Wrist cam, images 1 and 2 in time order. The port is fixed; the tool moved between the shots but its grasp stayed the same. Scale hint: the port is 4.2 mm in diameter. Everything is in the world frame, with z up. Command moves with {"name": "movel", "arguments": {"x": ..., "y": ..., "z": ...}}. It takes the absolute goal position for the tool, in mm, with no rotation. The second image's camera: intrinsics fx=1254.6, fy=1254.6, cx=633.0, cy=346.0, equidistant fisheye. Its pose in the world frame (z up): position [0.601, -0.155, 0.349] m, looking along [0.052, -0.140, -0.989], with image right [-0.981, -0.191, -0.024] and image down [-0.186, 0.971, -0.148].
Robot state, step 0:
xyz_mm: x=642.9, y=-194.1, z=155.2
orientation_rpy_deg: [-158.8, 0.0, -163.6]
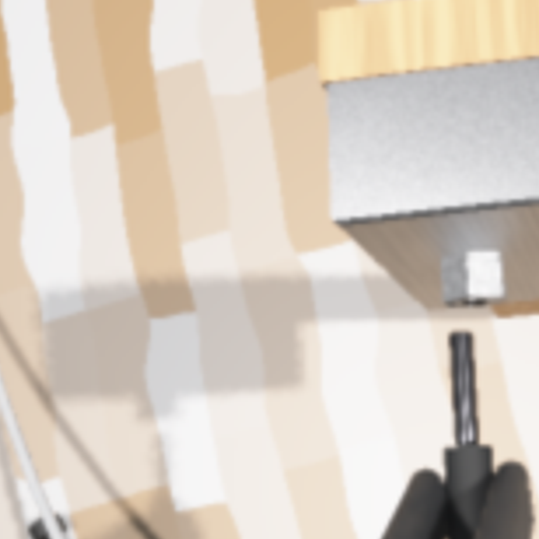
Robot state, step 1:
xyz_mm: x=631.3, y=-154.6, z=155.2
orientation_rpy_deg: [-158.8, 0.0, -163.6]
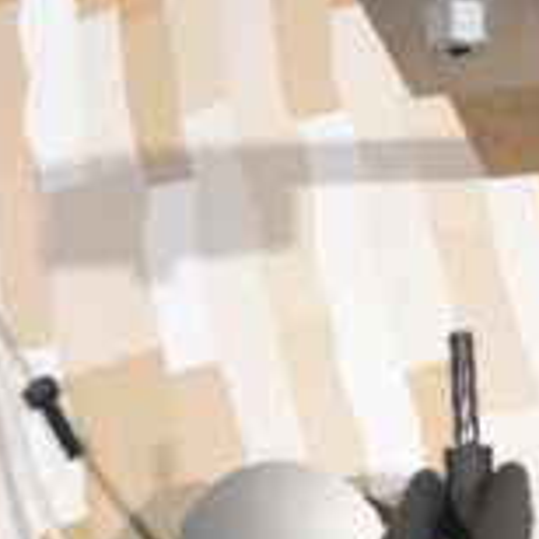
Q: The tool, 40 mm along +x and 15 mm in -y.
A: {"name": "movel", "arguments": {"x": 671.3, "y": -169.6, "z": 155.2}}
